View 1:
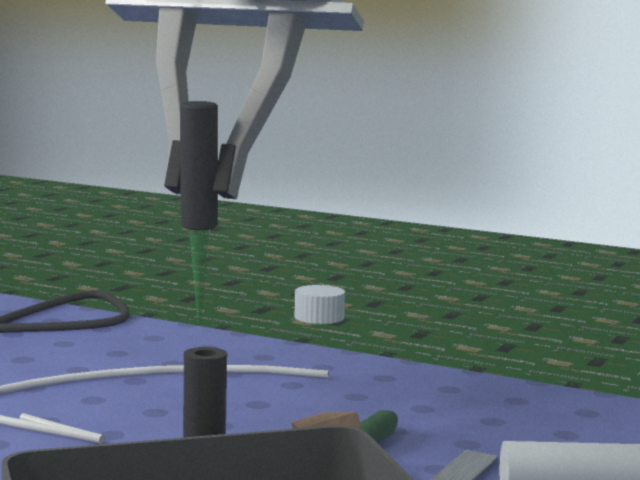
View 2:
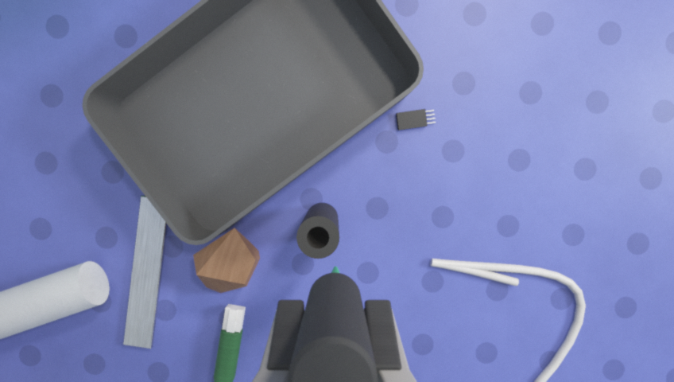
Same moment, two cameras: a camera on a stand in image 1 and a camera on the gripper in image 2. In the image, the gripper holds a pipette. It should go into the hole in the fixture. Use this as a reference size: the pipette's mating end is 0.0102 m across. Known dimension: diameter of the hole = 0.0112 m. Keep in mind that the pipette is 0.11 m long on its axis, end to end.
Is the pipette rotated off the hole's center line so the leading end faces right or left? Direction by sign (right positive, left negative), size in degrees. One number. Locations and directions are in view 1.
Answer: +1
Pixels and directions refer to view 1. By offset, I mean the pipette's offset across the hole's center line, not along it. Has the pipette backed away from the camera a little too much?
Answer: Yes
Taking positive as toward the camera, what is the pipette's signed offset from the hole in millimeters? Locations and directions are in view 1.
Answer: -14.8 mm
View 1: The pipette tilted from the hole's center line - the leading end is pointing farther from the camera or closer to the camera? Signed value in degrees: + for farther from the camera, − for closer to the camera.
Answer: +3
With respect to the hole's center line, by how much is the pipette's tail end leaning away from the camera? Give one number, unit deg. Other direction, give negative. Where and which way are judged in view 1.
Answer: -3
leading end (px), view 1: [199, 321]
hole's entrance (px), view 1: [205, 352]
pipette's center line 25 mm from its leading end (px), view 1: [199, 274]
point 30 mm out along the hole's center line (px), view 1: [206, 293]
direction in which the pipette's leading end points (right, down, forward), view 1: [-0.02, 0.97, 0.25]
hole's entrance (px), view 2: [318, 237]
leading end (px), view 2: [335, 268]
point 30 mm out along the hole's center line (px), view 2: [315, 250]
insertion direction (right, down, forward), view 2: [0.00, -0.07, 1.00]
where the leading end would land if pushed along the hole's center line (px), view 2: [335, 262]
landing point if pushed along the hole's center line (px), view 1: [199, 344]
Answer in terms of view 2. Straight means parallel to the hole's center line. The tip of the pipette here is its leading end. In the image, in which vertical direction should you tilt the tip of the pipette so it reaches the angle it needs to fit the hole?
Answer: Up
